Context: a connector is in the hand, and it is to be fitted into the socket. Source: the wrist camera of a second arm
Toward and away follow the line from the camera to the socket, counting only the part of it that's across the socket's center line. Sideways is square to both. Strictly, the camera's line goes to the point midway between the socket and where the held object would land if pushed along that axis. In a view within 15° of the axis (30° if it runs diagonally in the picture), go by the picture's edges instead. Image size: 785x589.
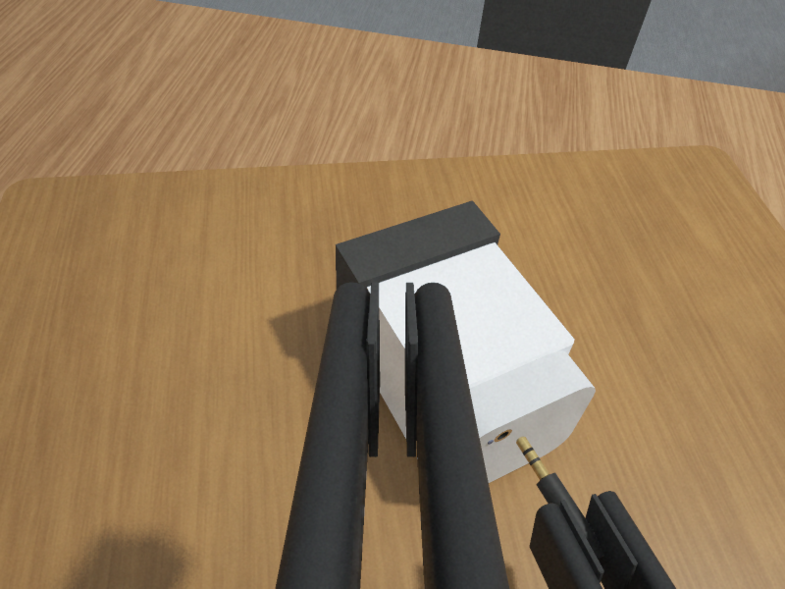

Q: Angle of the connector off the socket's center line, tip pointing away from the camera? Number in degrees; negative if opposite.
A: -3
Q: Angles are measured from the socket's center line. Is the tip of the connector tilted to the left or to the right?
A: The tip is tilted to the right.
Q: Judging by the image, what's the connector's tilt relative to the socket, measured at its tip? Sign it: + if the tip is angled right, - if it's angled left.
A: 2°
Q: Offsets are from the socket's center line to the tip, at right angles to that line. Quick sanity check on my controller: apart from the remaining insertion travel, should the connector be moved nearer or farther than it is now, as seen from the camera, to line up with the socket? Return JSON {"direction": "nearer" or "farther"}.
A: {"direction": "farther"}
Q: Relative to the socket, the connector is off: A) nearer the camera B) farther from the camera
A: A
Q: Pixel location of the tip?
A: (519, 438)
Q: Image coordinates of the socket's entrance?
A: (503, 435)
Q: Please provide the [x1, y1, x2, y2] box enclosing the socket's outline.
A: [497, 431, 508, 439]
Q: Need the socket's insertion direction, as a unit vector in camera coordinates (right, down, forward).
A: [-0.45, -0.71, 0.54]
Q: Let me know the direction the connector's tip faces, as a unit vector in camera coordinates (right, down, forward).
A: [-0.45, -0.74, 0.50]
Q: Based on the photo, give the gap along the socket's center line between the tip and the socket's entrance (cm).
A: 0.60 cm
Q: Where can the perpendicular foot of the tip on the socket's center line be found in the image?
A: (513, 451)
